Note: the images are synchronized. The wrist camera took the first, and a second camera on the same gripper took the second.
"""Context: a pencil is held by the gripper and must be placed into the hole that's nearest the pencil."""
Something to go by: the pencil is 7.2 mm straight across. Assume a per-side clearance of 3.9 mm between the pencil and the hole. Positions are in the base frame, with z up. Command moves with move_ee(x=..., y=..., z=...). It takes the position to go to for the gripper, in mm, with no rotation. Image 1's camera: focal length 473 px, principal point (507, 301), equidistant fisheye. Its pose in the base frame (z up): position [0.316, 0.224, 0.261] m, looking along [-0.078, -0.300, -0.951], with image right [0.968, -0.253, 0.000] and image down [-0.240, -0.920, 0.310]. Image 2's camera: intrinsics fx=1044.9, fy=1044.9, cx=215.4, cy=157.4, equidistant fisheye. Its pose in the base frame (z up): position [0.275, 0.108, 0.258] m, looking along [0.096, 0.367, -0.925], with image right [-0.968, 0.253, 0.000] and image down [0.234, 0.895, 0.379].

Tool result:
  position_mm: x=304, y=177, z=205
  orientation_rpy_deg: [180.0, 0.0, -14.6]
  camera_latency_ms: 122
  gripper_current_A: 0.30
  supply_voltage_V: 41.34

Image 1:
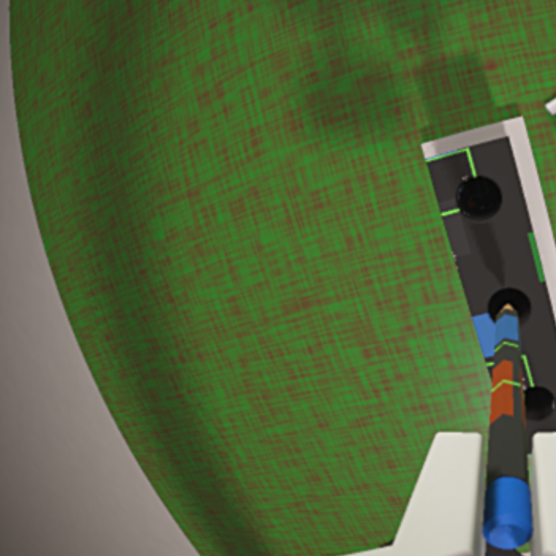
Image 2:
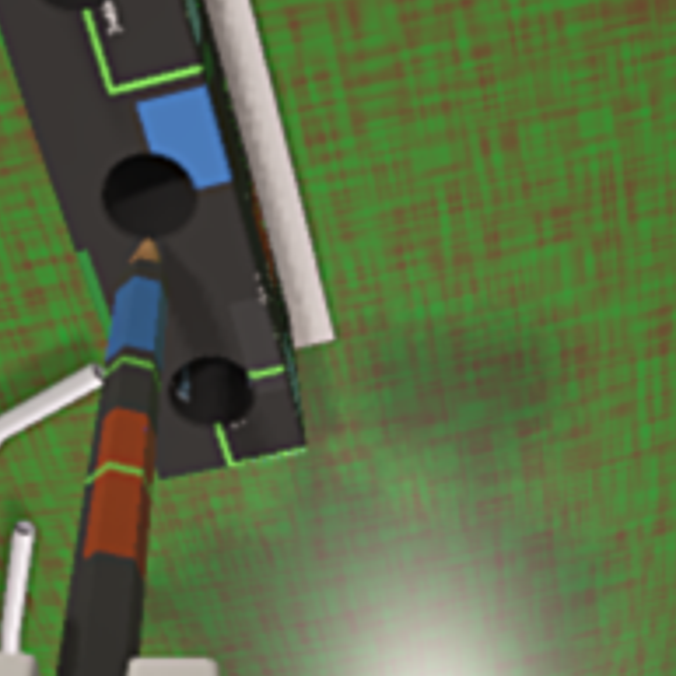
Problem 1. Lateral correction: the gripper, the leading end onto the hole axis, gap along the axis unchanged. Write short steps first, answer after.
Now at x=304, y=177, z=205
Move by x=0, y=-4, z=0
x: 304 + 0 = 304
y: 177 - 4 = 173
z: 205 + 0 = 205
=> move_ee(x=304, y=173, z=205)
